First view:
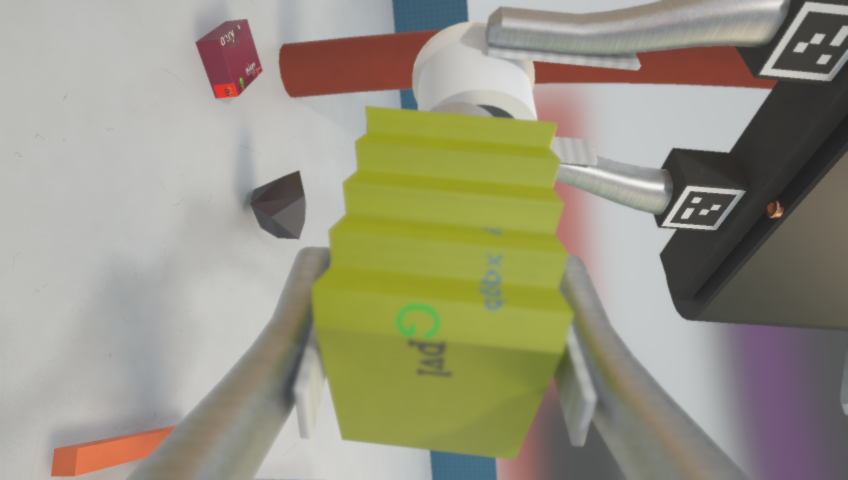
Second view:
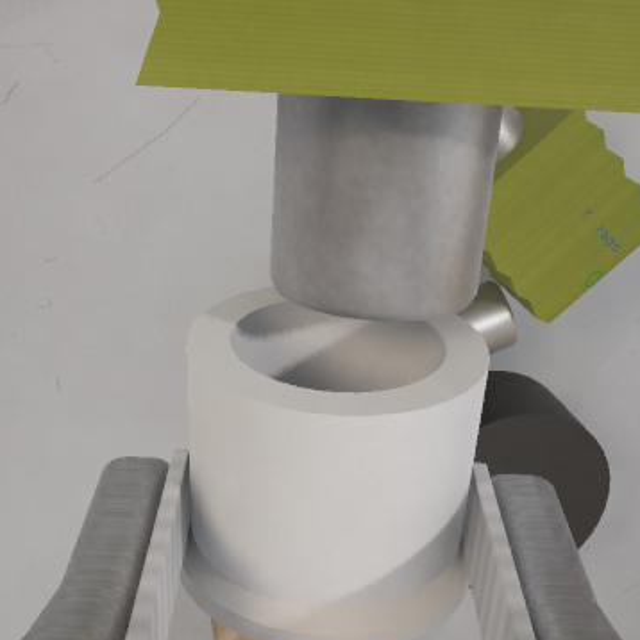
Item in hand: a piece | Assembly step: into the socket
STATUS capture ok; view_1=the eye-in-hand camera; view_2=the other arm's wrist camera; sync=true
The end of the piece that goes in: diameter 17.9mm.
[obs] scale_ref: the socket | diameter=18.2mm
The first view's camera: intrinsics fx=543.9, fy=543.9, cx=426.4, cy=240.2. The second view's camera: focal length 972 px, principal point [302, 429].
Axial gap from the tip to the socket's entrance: 2.9 mm
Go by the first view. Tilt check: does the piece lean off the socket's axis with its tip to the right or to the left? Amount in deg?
Right, 5.4°
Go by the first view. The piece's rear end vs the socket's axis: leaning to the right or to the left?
Left
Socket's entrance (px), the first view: [477, 140]
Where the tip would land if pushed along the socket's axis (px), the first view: [458, 128]
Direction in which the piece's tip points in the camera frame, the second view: [-0.06, 0.90, 0.43]
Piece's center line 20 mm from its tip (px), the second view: [395, 41]
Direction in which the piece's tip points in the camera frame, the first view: [0.10, -0.76, 0.65]
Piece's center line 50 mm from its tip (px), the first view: [436, 362]
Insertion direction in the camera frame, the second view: [-0.04, 0.86, 0.51]
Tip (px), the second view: [372, 289]
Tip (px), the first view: [459, 137]
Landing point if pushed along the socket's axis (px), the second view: [369, 320]
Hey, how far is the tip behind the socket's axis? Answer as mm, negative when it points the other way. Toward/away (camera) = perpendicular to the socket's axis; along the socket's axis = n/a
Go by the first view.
-3.6
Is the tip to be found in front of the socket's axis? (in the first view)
Yes
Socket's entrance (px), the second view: [338, 340]
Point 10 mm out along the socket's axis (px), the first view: [480, 173]
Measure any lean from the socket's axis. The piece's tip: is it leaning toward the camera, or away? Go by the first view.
away
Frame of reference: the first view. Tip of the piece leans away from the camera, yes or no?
Yes
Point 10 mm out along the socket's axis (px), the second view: [346, 226]
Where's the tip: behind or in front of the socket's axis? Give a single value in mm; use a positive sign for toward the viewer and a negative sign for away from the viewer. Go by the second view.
-4.6
